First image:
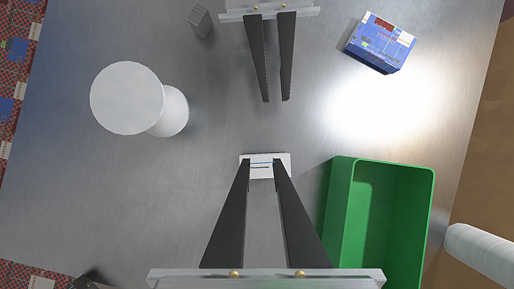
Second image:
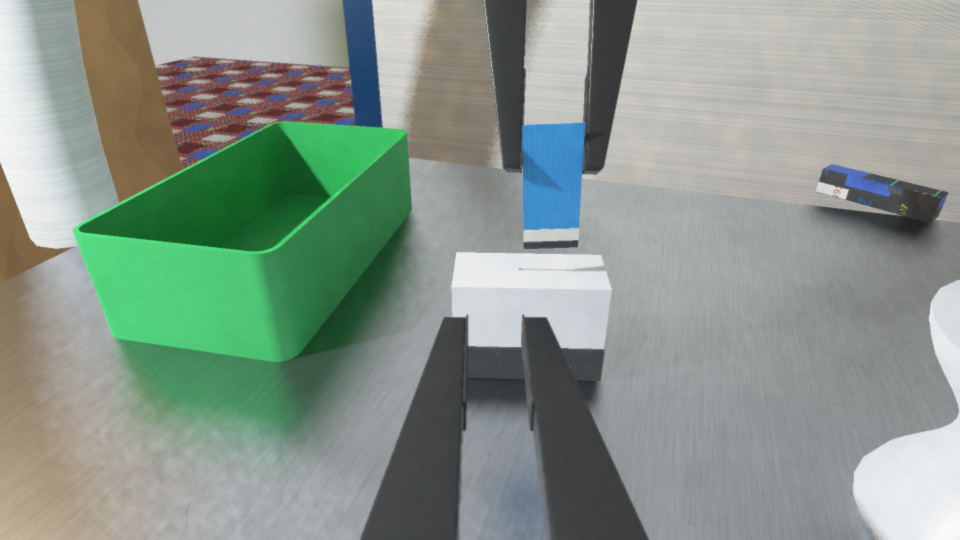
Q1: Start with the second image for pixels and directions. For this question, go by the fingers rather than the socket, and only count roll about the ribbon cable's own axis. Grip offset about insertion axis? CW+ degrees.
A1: -3°
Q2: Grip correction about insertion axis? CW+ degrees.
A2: +3°
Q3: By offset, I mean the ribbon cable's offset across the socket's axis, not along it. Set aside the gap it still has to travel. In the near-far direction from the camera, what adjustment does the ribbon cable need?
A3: Move it farther from the camera.
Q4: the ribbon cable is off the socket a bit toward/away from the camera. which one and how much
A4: toward, 8.1 mm
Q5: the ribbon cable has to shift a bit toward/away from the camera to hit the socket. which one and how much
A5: away, 8.1 mm
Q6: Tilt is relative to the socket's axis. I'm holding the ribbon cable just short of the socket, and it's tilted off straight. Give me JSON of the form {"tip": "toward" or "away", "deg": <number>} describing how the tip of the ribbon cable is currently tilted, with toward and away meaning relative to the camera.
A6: {"tip": "away", "deg": 7}
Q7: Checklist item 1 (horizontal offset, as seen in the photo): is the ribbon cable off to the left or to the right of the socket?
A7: Right
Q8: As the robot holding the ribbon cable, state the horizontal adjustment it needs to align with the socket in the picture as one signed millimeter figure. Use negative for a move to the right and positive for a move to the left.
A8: +1.5 mm
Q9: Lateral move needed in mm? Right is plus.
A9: -1.5 mm
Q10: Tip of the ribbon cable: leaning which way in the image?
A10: Right
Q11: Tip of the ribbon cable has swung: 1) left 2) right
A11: 2
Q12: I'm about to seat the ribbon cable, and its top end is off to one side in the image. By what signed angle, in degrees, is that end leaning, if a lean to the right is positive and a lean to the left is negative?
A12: -2°
